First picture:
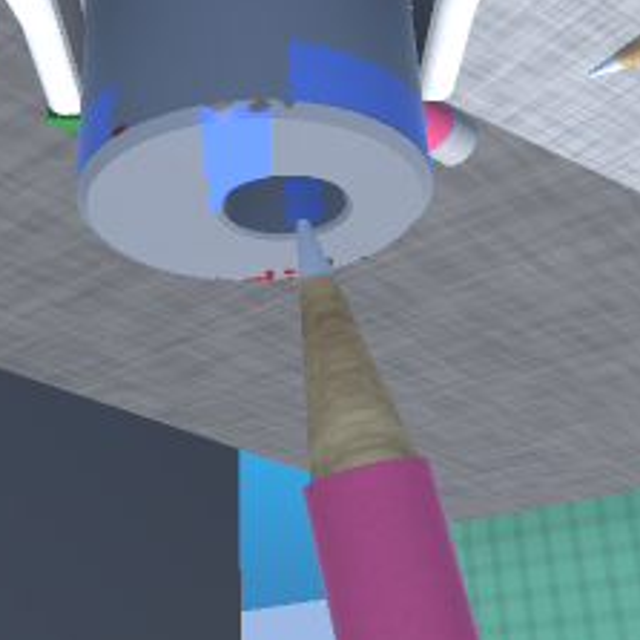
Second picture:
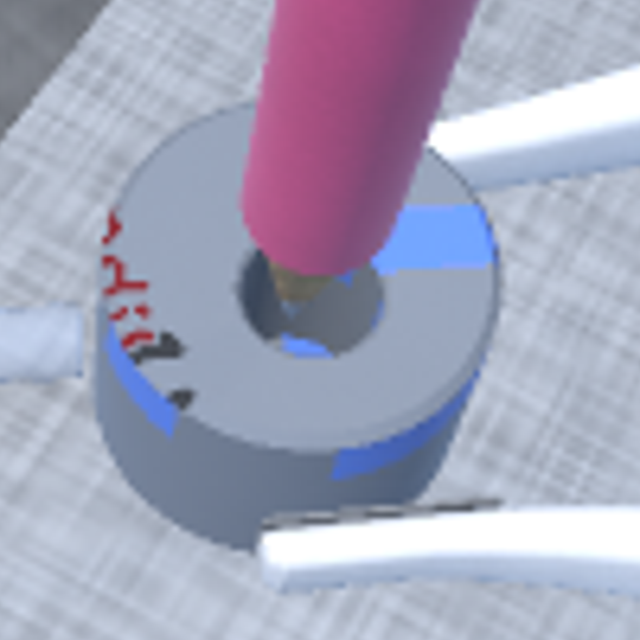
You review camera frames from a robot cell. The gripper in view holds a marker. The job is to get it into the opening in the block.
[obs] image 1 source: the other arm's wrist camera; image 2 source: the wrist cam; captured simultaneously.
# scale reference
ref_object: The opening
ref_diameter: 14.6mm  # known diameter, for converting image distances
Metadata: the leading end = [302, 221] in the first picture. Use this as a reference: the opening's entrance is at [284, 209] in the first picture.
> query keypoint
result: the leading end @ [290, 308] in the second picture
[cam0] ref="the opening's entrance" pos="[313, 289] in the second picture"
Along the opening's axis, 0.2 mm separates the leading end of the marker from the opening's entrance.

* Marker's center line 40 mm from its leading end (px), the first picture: [388, 568]
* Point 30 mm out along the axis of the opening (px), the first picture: [297, 467]
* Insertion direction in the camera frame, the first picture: [-0.02, -0.90, 0.44]
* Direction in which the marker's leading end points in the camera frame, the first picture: [-0.20, -0.90, 0.40]
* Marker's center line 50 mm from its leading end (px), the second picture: [344, 114]
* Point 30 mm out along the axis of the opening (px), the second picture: [351, 129]
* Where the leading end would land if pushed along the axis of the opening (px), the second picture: [290, 309]
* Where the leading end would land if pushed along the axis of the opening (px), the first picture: [302, 219]

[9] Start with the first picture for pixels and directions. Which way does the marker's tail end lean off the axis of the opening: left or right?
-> Right

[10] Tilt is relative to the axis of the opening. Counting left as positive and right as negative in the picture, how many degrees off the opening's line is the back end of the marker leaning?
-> -9.8°

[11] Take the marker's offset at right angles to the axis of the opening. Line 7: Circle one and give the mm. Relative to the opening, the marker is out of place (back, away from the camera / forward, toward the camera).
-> Back, away from the camera, 2.7 mm

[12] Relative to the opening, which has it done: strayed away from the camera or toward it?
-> away

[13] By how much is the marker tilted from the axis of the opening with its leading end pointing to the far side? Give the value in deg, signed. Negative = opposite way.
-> -2.8

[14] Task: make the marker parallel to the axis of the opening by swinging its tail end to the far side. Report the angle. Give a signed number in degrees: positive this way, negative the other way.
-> -2.8
